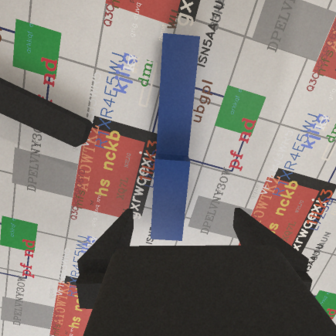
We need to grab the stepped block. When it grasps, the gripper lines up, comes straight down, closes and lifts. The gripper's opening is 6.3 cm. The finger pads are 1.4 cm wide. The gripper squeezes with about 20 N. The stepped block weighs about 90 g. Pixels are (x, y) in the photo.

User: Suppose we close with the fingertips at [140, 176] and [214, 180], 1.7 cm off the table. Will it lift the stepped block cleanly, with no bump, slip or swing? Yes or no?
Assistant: Yes
